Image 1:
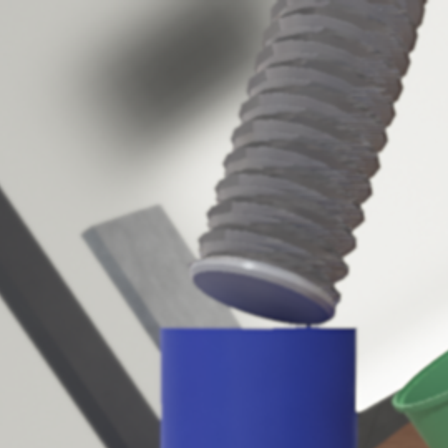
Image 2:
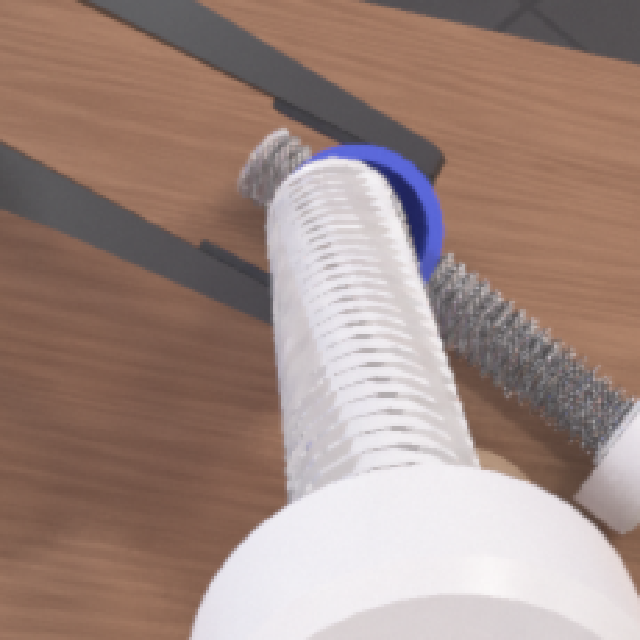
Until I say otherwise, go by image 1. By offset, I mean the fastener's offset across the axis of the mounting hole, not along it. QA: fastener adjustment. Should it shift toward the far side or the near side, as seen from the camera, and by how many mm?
Far side, 3.6 mm
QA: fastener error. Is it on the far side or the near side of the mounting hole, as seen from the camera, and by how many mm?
Near side, 3.6 mm
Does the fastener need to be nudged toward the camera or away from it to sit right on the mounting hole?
Away from it
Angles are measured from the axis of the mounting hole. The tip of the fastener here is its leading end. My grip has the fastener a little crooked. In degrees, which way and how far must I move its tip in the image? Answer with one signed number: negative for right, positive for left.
-17°
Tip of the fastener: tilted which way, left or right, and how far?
17° to the left
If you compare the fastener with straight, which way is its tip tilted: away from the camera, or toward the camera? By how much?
Toward the camera, 14 degrees
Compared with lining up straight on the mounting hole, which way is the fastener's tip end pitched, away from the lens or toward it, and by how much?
Toward the lens, 14°
